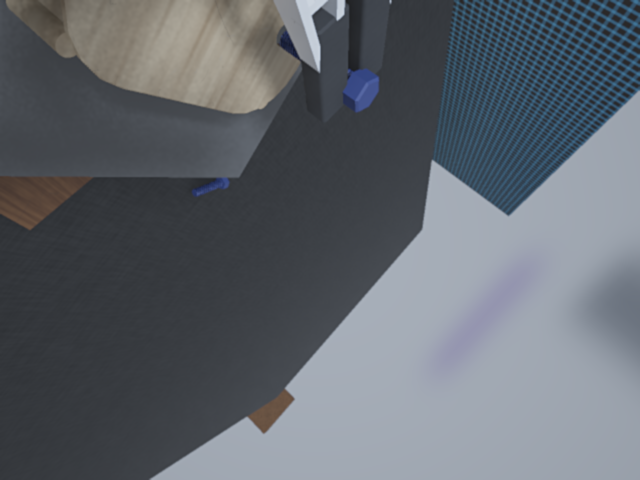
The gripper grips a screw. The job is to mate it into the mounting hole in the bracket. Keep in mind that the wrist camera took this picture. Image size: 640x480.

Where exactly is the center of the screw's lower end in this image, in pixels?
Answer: (286, 38)

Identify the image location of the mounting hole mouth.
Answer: (285, 34)

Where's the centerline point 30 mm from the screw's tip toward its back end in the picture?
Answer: (365, 93)

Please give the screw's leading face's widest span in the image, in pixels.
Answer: 21 px

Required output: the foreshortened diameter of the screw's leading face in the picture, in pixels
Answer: 12 px

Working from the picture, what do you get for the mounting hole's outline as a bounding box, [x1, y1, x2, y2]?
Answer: [276, 22, 293, 46]

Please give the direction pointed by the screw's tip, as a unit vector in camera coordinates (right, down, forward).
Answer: [-0.73, -0.62, 0.28]

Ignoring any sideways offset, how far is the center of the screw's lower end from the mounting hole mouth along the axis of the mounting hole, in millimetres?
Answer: 0 mm

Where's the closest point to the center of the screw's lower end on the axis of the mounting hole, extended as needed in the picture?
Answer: (285, 35)

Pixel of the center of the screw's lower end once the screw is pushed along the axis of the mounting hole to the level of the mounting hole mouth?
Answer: (285, 38)

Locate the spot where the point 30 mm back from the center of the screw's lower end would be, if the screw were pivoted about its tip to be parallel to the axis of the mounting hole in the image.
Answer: (365, 96)

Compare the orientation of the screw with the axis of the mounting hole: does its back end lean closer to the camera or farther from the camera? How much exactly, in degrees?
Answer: Closer, 2 degrees

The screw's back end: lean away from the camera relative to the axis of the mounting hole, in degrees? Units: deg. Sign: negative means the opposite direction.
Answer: -2

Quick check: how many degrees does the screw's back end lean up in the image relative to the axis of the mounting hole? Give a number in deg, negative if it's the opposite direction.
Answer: 1

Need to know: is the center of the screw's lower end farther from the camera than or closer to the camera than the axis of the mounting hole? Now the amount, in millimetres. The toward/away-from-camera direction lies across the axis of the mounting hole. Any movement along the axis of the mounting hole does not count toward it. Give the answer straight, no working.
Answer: Farther, 1 mm

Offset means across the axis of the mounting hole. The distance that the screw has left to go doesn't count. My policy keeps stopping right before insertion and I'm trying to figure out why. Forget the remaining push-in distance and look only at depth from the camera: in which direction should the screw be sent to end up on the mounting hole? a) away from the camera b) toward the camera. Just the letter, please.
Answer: b

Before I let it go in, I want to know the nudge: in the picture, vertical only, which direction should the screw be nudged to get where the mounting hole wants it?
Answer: Up

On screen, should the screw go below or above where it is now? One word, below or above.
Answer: above

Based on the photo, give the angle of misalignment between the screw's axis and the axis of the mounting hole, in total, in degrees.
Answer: 2 degrees
